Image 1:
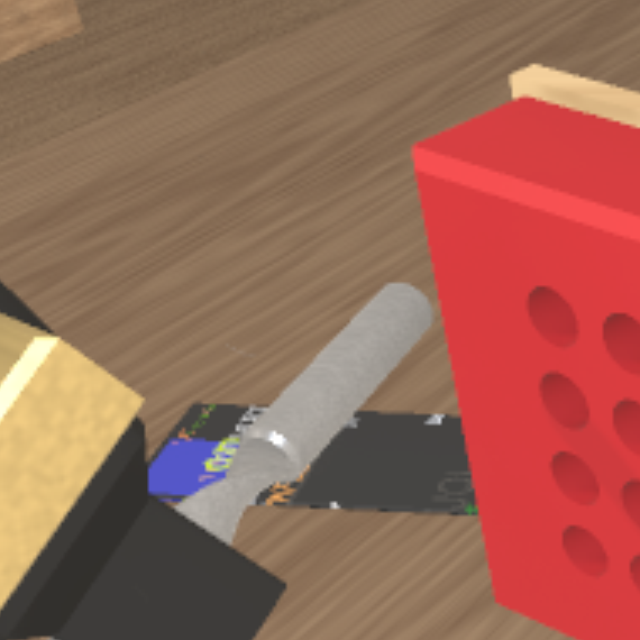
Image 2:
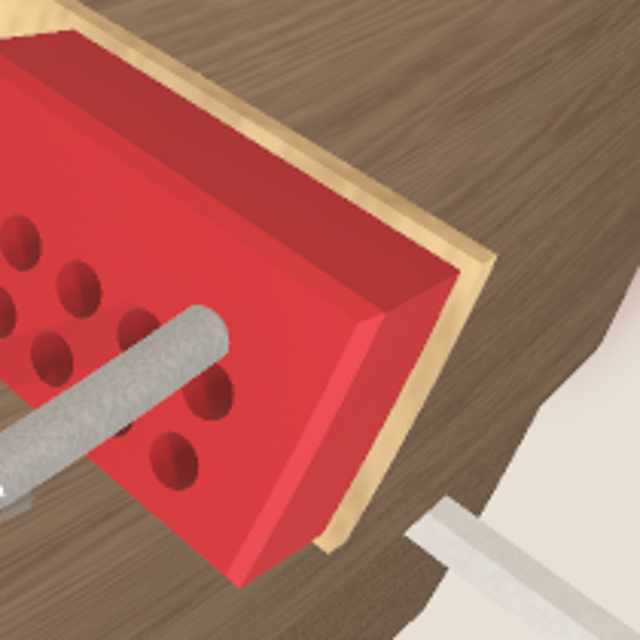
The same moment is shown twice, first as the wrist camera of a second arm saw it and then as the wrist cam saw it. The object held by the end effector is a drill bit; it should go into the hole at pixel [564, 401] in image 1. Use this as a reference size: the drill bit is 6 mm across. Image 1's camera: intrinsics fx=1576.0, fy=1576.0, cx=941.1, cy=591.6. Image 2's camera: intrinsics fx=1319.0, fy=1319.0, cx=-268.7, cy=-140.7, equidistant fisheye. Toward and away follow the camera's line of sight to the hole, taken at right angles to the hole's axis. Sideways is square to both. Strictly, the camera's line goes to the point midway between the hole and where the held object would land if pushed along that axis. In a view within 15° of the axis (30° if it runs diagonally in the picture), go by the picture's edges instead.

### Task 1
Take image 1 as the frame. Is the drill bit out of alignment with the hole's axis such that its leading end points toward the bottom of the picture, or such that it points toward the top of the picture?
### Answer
up
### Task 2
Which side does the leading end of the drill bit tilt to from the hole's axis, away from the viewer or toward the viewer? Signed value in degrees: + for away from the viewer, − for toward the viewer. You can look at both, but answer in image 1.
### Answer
+16
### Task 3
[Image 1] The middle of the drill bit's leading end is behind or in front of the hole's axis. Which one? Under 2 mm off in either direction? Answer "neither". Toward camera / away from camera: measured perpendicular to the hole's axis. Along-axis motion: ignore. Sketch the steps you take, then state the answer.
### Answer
Image 1: leading end at [408, 305], hole at [564, 401]
Image 2: leading end at [211, 328], hole at [141, 338]
Let g be the gap along the axis, d the offset away from image 1's camera, and s the offset downward in image 1
s ≈ -16.7 mm
In image 1 it looks 7.6 mm out along the axis: 0.8 g + 0.6 d + 0.04 s = 7.6
In image 2 it looks 1.6 mm across the axis (down is positive): -0.97 d - 0.25 s = 1.6
Solving: g = 8.3 mm, d = 2.7 mm
=> behind
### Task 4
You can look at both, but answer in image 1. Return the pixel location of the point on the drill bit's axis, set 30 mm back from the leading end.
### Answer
[261, 466]
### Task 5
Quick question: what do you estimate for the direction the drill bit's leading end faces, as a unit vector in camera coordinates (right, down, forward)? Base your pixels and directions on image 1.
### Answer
[0.18, -0.62, 0.76]
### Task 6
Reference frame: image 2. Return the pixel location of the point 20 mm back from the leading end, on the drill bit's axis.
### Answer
[56, 434]
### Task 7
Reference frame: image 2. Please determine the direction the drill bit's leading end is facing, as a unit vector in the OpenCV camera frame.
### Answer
[0.86, -0.32, 0.40]
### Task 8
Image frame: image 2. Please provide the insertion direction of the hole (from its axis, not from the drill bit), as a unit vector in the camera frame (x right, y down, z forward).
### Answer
[0.84, 0.00, 0.55]
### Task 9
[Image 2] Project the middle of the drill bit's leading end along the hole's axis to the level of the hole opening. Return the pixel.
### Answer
[259, 307]
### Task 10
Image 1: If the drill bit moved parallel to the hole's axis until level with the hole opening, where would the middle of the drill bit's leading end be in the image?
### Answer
[465, 274]
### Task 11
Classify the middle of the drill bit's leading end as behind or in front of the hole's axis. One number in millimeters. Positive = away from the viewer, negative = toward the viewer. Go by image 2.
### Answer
-16.8
